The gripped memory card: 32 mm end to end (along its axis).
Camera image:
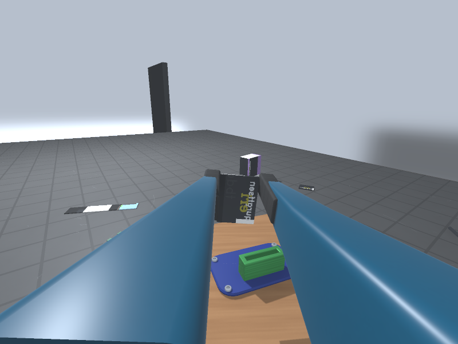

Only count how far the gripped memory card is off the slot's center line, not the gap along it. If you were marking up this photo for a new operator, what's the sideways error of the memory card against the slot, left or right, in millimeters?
Left, 19.6 mm
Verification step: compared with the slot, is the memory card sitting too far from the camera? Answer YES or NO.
NO
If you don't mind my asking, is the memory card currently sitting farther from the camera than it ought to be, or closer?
closer
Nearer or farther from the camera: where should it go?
farther
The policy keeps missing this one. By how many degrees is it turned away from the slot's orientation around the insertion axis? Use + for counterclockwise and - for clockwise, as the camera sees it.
-19°
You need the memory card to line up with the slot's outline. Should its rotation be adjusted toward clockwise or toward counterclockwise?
It should be adjusted toward counterclockwise.
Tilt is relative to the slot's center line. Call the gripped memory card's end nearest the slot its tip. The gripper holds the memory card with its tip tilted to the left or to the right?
The tip is tilted to the left.
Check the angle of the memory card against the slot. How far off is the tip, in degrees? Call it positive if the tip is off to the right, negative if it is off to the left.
-4°
